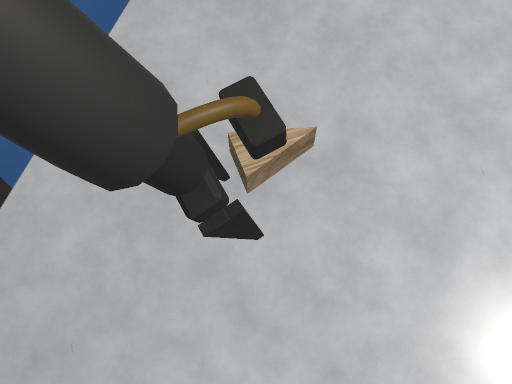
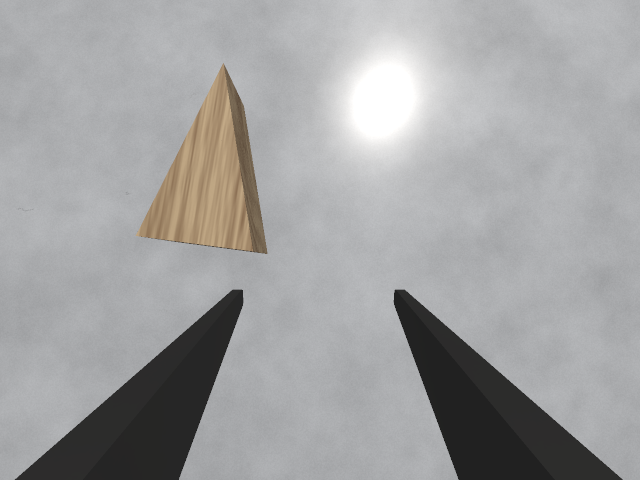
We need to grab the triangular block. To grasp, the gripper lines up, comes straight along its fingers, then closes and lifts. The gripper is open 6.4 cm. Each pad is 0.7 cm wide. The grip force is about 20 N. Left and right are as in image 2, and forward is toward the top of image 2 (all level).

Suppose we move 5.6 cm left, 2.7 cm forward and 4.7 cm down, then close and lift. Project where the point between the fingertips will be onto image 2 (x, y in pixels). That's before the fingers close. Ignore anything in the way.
(222, 240)

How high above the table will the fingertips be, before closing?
0.5 cm

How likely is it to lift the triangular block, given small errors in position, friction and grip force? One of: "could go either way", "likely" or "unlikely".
likely

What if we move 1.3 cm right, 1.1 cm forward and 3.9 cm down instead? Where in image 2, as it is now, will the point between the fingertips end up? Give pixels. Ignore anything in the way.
(342, 268)

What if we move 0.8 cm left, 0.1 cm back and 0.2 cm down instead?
(299, 298)
